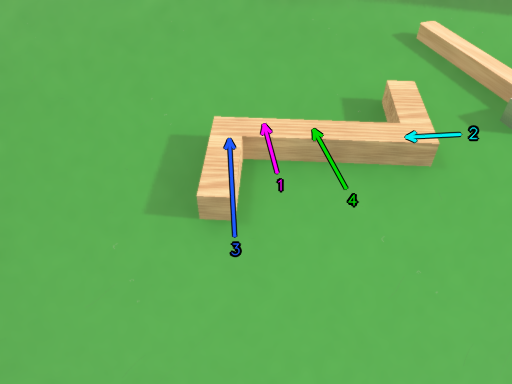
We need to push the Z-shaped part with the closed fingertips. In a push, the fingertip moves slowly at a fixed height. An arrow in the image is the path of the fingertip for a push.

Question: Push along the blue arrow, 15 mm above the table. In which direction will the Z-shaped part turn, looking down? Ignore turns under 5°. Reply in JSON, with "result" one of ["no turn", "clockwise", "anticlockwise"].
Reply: {"result": "clockwise"}
